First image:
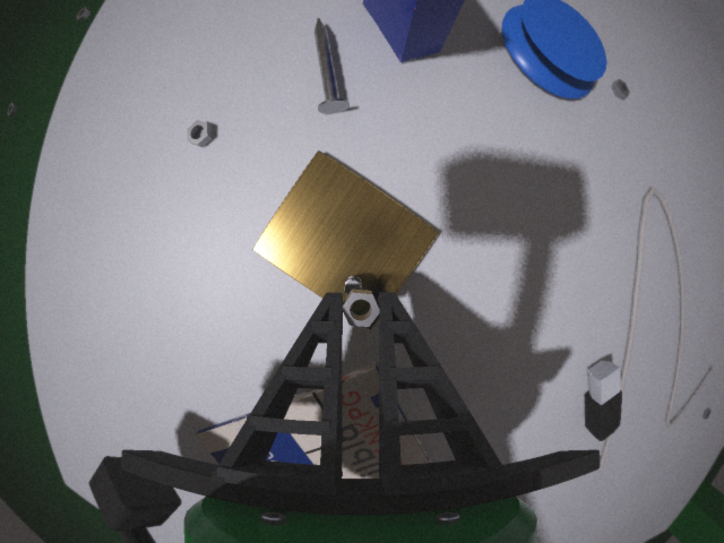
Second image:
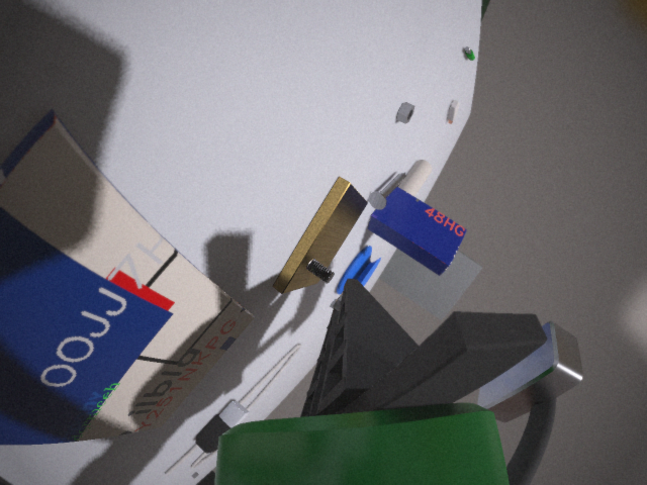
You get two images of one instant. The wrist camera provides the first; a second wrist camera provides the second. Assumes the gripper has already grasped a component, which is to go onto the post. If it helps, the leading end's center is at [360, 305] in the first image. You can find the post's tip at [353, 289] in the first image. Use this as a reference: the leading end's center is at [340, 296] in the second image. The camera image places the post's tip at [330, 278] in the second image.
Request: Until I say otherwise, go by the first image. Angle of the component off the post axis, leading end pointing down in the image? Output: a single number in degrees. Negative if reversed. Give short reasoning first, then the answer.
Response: Leading end at [360, 305]
10 mm back along its center line: [361, 315]
If it were straight, that would be at [360, 314]
The difference has a component of 1.1 px down in the image
At about 3.64 px/mm, that's 1.1 / 3.64 = 0.3 mm
Its back end leans asin(0.3 / 10) = 2° that way, so its leading end points up in the image
Answer: -2

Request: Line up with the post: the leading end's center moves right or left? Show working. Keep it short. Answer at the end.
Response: Leading end at [360, 305], post at [353, 289]
Gap along the axis ≈ 8.2 mm
Pushed straight on, it lands at [359, 299]
Its miss has a component of 6.4 px right
Scale that way ≈ 3.11 px/mm
Offset = 6.4 / 3.11 = 2.1 mm
Answer: Left

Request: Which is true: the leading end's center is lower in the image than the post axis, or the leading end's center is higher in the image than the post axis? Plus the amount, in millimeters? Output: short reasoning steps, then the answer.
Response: Leading end at [360, 305], post at [353, 289]
Gap along the axis ≈ 8.2 mm
Pushed straight on, it lands at [359, 299]
Its miss has a component of 10.3 px down in the image
Scale that way ≈ 3.05 px/mm
Offset = 10.3 / 3.05 = 3.4 mm
Answer: Lower, 3.4 mm
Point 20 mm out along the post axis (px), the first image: [352, 303]
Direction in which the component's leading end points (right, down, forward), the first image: [-0.04, -0.14, 0.99]
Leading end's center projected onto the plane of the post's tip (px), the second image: [325, 285]
